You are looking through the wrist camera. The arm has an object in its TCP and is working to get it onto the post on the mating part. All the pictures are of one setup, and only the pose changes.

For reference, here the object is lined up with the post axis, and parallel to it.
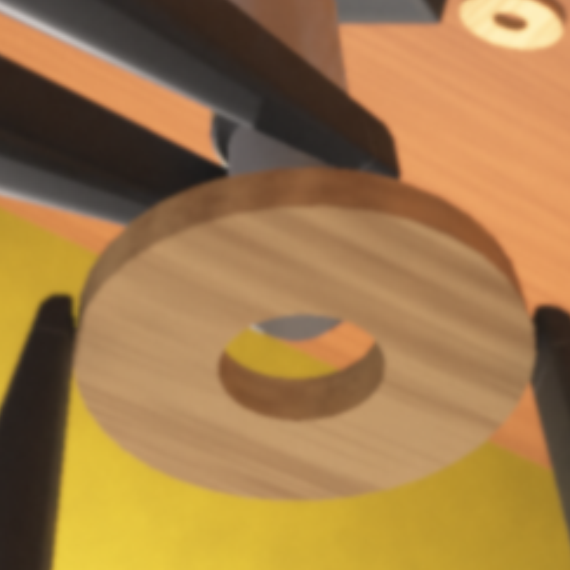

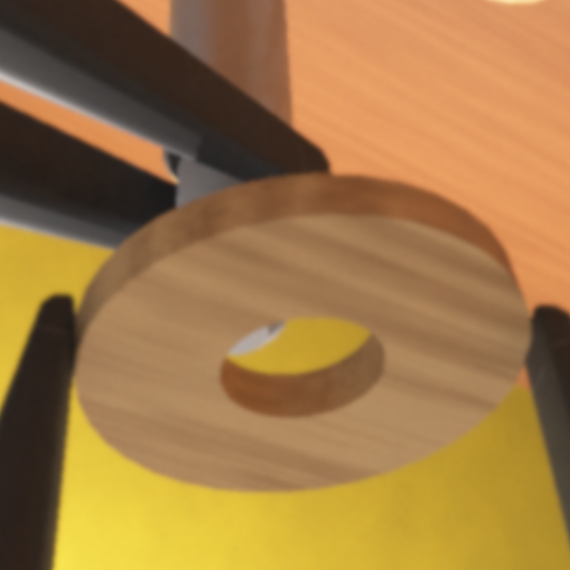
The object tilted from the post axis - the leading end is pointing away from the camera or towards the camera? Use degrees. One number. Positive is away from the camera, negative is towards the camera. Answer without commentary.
+1

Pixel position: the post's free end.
(230, 332)

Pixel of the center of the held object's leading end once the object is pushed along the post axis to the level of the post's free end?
(291, 261)

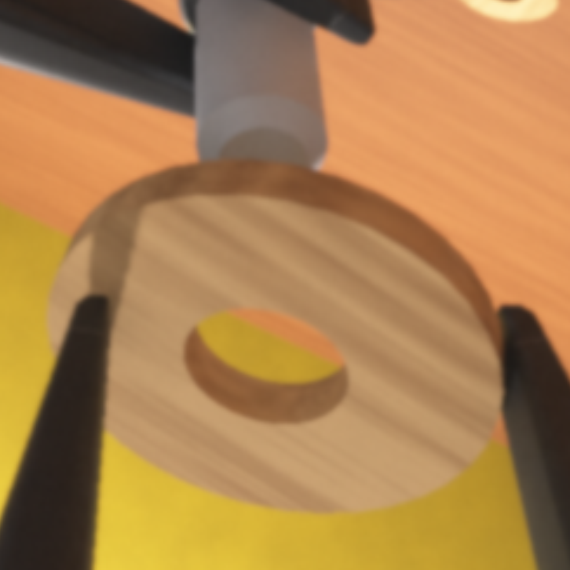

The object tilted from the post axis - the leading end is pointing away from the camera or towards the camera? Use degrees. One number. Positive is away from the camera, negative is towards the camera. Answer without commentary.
+2

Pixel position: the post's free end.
(262, 161)

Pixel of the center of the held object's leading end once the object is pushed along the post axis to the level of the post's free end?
(271, 282)

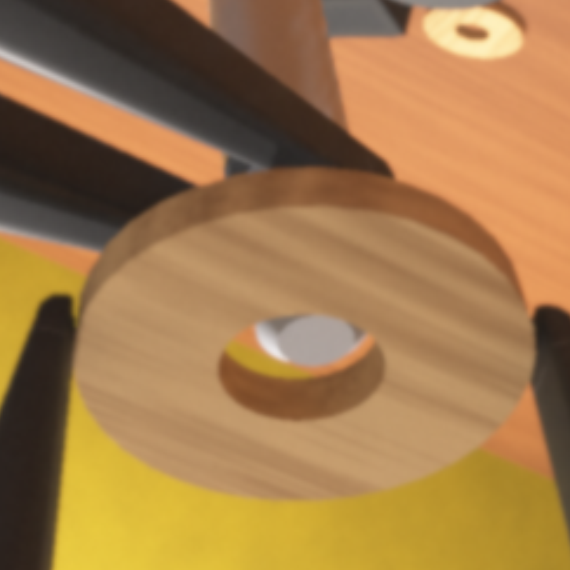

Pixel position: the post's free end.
(315, 341)

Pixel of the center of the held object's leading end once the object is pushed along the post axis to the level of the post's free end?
(289, 269)
